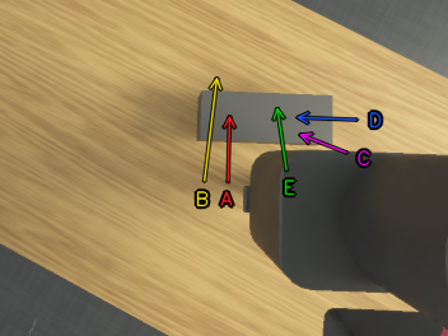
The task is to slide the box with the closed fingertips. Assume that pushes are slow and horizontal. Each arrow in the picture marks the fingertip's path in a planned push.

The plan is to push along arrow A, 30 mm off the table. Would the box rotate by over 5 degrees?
Yes
